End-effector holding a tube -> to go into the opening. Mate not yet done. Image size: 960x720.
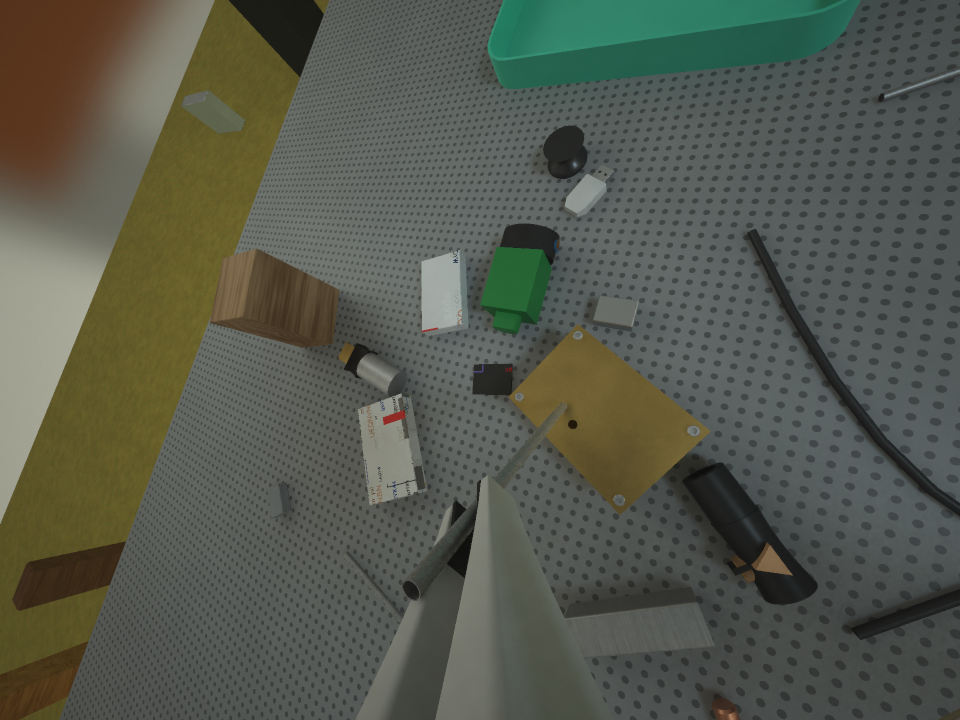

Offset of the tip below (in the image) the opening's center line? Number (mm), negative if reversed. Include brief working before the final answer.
Tip at [563, 405], opening at [572, 424]
Gap along the axis ≈ 7.2 mm
Pushed straight in, it lands at [565, 406]
Its miss has a component of 17.9 px up in the image
Scale that way ≈ 1.67 px/mm
Offset = 17.9 / 1.67 = 10.7 mm
Final answer: -10.7

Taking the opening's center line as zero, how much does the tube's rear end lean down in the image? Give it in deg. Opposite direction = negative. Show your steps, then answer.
Tip at [563, 405]
50 mm back along its center line: [538, 435]
If it were straight, that would be at [543, 397]
The difference has a component of 37.6 px down in the image
At about 2.21 px/mm, that's 37.6 / 2.21 = 17.0 mm
Its rear end leans asin(17.0 / 50) = 20° that way, so its tip points up in the image
Final answer: 20

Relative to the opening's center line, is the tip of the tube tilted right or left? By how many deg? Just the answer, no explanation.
4 degrees right
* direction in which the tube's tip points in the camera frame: [0.44, -0.15, 0.88]
